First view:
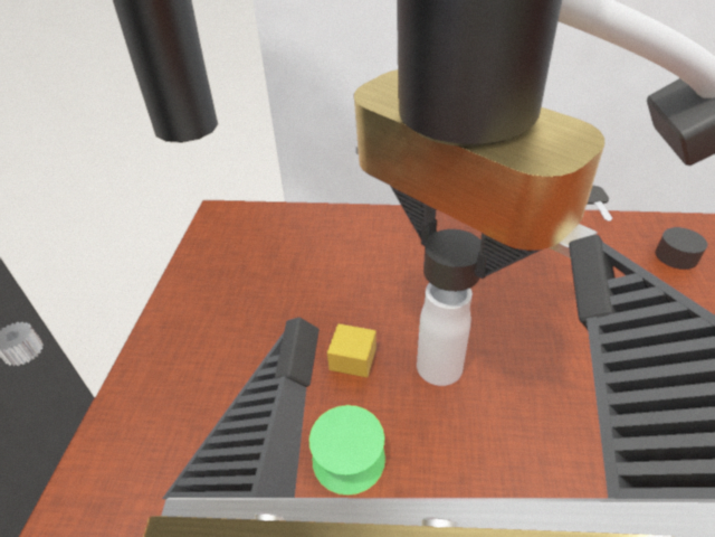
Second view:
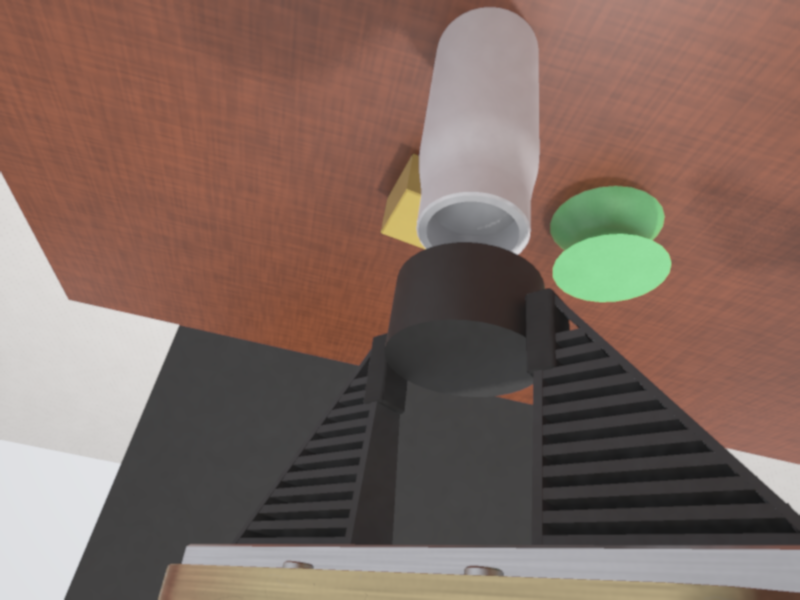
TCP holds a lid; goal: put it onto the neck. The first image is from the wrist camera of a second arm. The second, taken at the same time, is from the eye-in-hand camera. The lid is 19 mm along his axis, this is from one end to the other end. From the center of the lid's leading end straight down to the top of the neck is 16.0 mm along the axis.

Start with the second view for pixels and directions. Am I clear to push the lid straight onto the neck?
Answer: Yes. It's lined up and straight, so guide it straight on.
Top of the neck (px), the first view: (448, 291)
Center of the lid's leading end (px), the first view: (451, 271)
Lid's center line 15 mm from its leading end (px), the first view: (454, 252)
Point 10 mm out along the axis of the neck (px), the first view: (450, 279)
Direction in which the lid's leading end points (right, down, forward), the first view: [0.04, 0.74, 0.67]
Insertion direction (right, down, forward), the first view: [0.03, 0.74, 0.68]
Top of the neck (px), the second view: (472, 234)
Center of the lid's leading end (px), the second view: (469, 288)
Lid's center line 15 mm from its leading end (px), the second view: (464, 347)
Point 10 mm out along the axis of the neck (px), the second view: (469, 267)
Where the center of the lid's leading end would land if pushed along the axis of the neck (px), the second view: (473, 234)
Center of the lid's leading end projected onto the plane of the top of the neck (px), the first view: (449, 291)
